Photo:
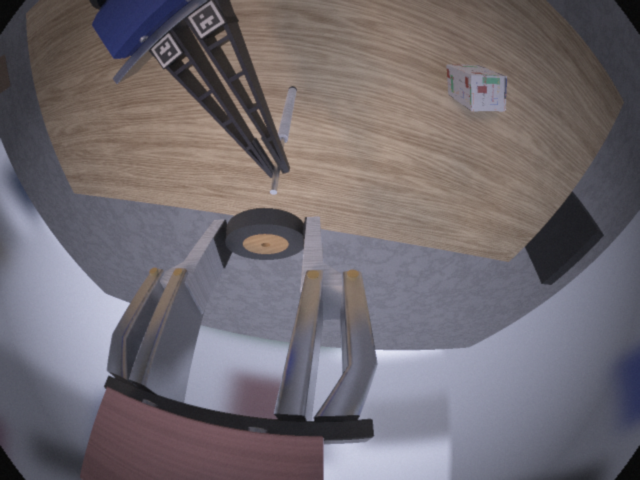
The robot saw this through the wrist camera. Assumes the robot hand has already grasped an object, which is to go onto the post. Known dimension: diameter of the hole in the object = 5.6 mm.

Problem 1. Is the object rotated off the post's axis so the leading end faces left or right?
Left
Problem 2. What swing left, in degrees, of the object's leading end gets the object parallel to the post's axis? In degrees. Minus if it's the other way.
-6
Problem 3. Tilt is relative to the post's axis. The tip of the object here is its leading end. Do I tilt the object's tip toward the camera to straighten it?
No.
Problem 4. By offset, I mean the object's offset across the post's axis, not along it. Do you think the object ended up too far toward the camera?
No
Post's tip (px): x=273, y=192
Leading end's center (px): x=265, y=229
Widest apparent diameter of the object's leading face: 78 px
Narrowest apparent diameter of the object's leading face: 39 px
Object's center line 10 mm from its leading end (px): x=265, y=244
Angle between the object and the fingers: 29°
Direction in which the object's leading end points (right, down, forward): [-0.09, -0.89, 0.44]
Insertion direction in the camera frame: [-0.01, -0.86, 0.50]
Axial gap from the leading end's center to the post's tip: 25.1 mm
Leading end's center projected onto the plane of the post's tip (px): x=270, y=197
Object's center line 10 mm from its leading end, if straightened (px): x=264, y=243
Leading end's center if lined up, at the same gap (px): x=268, y=224
